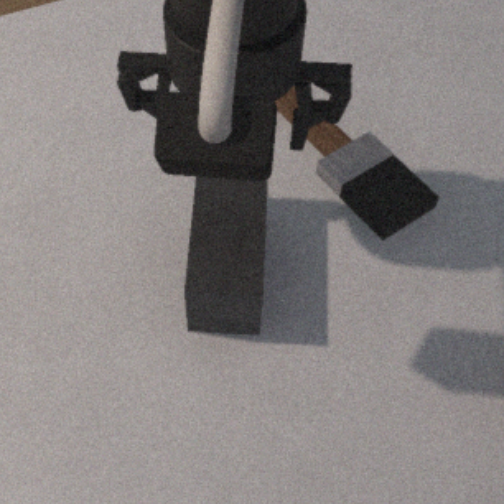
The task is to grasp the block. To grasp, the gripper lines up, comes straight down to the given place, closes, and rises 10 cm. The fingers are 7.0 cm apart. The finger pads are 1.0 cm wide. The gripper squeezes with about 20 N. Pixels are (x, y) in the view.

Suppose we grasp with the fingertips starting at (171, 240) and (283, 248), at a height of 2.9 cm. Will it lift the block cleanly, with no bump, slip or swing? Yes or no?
Yes
